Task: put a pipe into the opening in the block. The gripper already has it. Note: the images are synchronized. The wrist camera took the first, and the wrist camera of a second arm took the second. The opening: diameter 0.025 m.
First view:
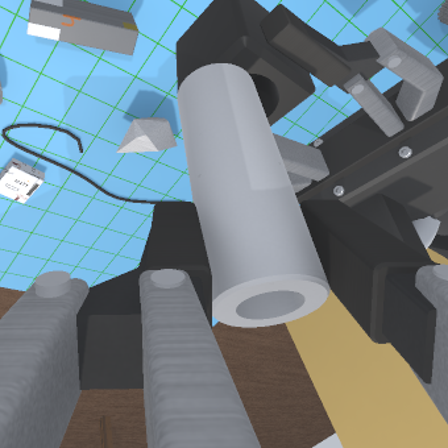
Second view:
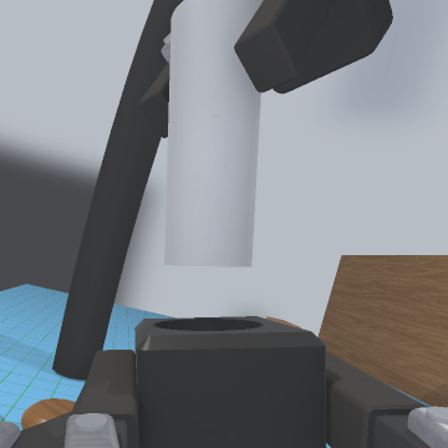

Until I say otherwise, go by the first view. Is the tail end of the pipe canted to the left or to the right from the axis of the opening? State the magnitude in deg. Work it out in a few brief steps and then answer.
Leading end at (215, 95)
50 mm back along its center line: (252, 238)
If it were straight, that would be at (235, 239)
The difference has a component of 16.9 px to the right
At about 4.55 px/mm, that's 16.9 / 4.55 = 3.7 mm
Its tail end leans asin(3.7 / 50) = 4° that way, so its leading end points to the left
Answer: 4° right
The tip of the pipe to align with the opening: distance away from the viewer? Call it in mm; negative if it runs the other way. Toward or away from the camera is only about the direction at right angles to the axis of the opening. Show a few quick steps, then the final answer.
The first view: leading end at (215, 95), opening at (243, 101)
The second view: leading end at (206, 265), opening at (206, 324)
Let g be the gap along the axis, d the offset away from the first view's camera, and s the offset to the right in the first view
s ≈ -8.7 mm
In the first view it looks -3.8 mm out along the axis: 0.66 g + 0.75 d + 0.03 s = -3.8
In the second view it looks 16.2 mm out along the axis: 0.99 g - 0.1 d - 0.05 s = 16.2
Solving: g = 14.2 mm, d = -17.2 mm
Answer: +17.2
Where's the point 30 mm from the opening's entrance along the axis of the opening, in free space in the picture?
(257, 165)
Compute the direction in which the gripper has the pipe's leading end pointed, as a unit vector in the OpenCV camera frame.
[-0.09, -0.72, 0.69]
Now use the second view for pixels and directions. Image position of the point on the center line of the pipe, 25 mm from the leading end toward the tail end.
(210, 173)
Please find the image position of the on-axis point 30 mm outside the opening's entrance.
(204, 193)
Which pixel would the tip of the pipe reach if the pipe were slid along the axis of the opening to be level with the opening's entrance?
(207, 316)
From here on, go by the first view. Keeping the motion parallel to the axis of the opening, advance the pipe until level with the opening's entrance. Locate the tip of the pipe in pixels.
(212, 68)
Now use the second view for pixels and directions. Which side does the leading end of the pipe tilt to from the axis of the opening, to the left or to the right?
left
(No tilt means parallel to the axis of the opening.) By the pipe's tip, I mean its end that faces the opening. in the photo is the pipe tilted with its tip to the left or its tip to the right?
left
